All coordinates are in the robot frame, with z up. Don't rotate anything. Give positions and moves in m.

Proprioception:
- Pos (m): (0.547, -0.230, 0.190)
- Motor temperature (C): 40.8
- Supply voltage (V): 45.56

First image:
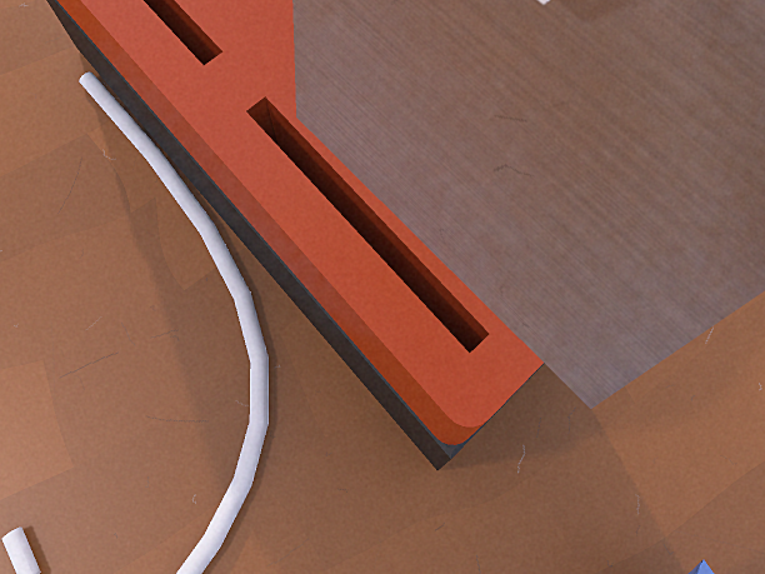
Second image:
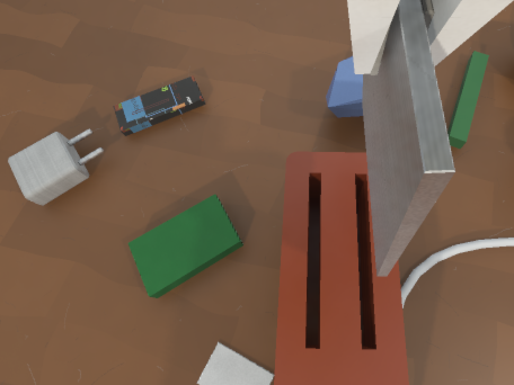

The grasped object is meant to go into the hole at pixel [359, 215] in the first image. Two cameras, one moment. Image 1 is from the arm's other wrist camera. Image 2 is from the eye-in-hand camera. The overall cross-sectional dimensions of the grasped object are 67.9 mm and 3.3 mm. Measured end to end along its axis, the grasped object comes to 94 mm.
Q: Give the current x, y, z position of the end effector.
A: (0.547, -0.230, 0.190)
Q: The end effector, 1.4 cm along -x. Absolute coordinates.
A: (0.533, -0.230, 0.190)
